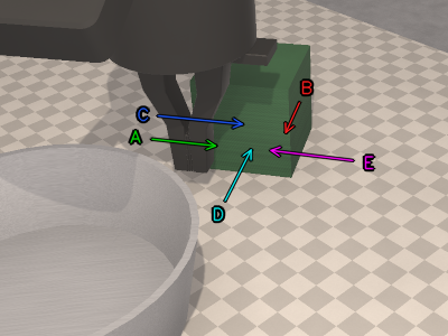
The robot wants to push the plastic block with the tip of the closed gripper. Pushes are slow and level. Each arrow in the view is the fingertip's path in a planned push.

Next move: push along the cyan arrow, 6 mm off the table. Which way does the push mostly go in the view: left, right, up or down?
up

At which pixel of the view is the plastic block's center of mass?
[254, 105]

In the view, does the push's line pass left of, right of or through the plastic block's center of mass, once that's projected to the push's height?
Through it

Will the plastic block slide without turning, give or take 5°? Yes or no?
Yes
